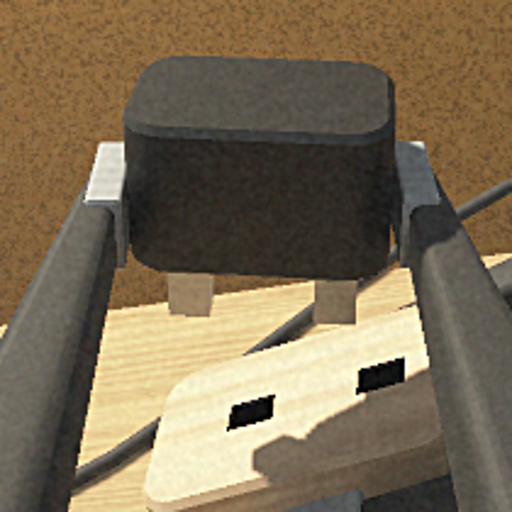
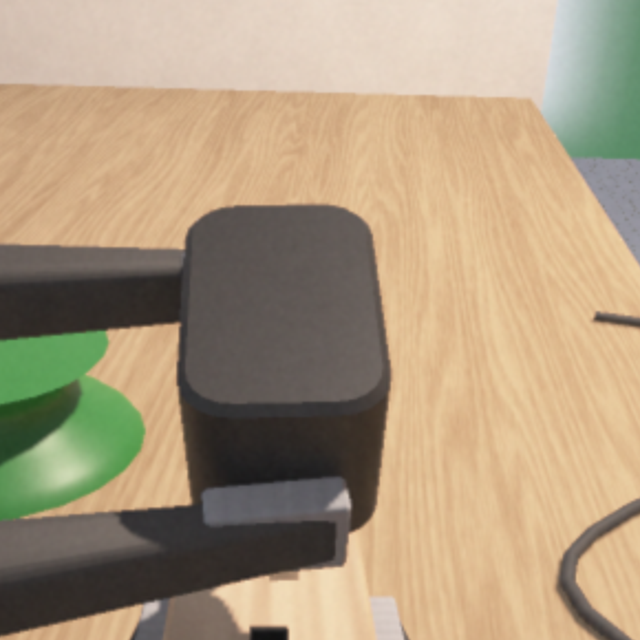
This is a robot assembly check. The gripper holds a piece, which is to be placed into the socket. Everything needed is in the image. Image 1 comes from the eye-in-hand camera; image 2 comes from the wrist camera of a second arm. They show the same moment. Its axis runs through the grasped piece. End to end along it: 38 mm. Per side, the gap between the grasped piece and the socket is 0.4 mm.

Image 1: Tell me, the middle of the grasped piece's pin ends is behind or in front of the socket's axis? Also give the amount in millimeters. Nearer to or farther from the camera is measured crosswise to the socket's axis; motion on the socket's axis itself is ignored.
3 mm behind

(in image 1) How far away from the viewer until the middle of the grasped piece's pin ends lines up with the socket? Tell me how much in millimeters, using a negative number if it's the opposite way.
-3

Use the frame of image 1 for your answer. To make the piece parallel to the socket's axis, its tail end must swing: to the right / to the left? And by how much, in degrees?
22 degrees left

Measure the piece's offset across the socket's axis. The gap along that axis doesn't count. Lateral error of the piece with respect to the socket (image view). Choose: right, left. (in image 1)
Left

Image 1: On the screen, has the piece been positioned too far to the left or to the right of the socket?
It has been positioned too far to the left.

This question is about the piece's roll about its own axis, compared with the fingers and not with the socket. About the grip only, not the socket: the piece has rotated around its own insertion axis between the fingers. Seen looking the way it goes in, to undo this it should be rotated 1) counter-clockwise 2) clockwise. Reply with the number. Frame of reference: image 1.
1

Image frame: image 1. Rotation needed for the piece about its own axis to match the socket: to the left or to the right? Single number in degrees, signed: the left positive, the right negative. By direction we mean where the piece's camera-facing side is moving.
1

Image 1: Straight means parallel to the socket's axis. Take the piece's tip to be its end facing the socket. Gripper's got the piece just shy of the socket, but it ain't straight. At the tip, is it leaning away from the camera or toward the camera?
Away

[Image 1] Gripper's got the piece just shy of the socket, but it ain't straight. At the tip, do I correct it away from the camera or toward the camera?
Toward

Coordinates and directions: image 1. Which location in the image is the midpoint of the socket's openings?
[314, 394]

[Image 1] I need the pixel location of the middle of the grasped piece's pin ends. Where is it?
[262, 314]

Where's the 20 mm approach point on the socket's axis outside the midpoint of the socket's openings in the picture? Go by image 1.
[261, 295]

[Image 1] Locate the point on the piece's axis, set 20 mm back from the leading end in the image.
[262, 203]

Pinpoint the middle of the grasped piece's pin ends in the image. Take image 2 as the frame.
[281, 501]

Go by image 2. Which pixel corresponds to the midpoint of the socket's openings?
[268, 599]

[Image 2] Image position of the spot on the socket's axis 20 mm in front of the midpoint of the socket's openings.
[268, 479]

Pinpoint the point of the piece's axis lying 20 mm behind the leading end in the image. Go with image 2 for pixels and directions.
[281, 405]

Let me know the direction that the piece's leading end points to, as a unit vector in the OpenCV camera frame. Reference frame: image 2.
[0.01, 0.64, 0.77]

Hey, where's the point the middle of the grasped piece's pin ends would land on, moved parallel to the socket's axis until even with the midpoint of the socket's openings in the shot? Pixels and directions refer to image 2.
[281, 592]

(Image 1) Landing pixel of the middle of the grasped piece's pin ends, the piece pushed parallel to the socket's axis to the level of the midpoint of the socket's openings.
[303, 389]
